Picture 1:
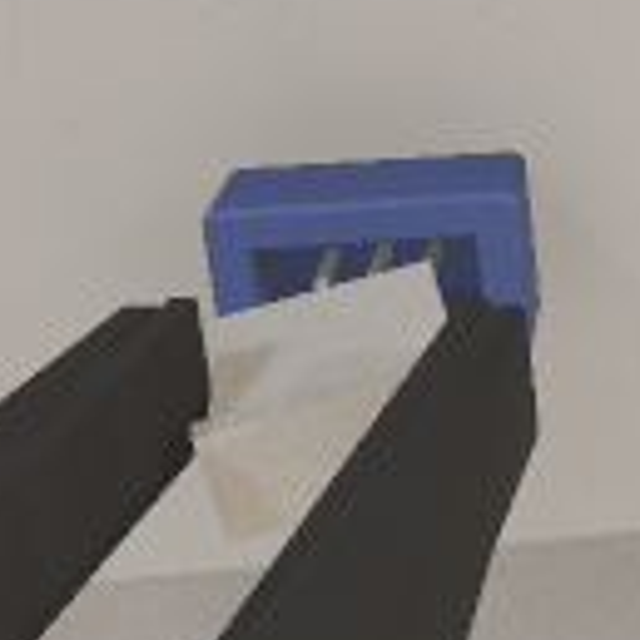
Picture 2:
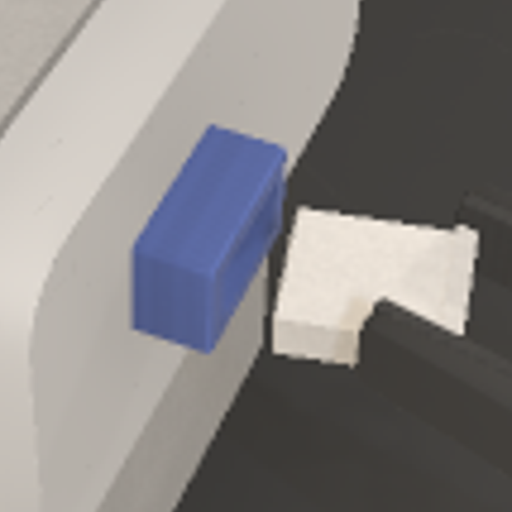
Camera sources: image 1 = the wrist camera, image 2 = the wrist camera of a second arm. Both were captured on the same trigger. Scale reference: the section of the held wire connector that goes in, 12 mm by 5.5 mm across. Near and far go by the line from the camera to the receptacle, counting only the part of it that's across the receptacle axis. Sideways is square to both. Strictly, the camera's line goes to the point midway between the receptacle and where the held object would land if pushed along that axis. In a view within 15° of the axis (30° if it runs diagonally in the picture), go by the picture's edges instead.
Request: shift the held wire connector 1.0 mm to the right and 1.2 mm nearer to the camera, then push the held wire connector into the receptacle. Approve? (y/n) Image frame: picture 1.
No. Tilt the held wire connector's tail end 10° to the left and 6° further from the camera, pivoting on its leading end. Twist it 9° clockwise, as seen from its tail end. Then make that move, and slide it straight in.
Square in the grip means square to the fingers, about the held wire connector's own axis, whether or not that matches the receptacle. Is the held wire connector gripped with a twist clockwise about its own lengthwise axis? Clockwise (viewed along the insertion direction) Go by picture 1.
No
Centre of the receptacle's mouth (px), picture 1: [369, 290]
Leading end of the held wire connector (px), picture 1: [335, 330]
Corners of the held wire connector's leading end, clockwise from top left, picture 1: [211, 318], [429, 257], [454, 341], [240, 403]
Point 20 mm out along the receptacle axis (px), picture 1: [311, 446]
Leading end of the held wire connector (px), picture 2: [284, 279]
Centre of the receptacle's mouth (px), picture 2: [249, 250]
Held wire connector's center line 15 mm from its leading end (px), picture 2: [451, 305]
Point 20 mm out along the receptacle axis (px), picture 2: [462, 318]
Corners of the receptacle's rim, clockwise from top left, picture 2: [277, 180], [274, 228], [221, 322], [223, 274]
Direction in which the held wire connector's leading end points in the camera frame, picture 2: [-0.98, -0.15, 0.10]
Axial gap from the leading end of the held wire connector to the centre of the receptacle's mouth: 3.9 mm
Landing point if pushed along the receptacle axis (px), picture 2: [243, 266]
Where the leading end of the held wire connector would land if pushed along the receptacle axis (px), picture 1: [346, 303]
